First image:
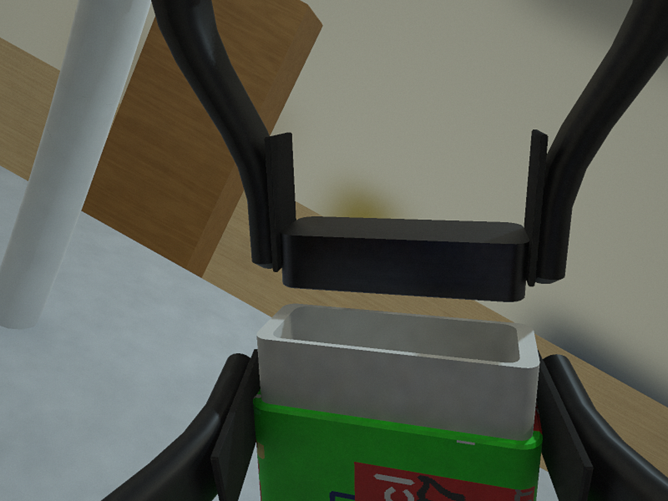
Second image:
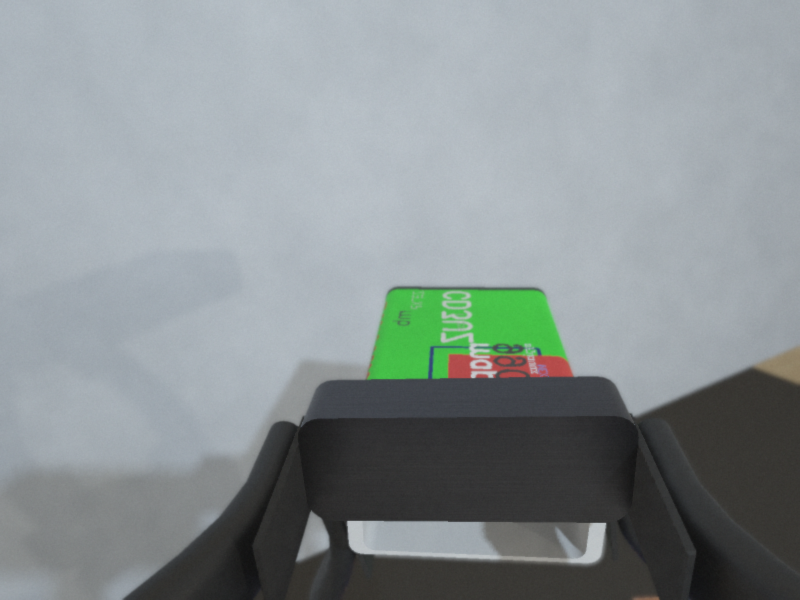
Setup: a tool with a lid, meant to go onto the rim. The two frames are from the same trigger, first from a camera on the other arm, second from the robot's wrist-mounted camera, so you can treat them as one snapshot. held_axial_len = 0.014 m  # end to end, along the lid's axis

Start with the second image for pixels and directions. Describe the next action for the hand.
Turn the lid 2° clockwise, as seen from its back end. Shift the lid 1.5 mm right and 27.1 mm away from the camera. Then guide it straight on.
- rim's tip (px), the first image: (394, 331)
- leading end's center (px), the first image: (400, 280)
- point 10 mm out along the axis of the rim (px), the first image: (394, 286)
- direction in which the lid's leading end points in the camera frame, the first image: [0.02, 0.96, 0.27]
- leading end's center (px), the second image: (463, 427)
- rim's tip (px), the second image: (474, 524)
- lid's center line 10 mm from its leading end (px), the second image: (464, 458)
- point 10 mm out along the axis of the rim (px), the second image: (475, 559)
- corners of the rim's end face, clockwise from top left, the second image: (344, 484), (610, 493), (600, 564), (349, 553)
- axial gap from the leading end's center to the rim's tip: 1.9 mm
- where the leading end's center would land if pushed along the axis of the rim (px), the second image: (463, 421)
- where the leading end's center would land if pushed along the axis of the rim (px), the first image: (400, 286)
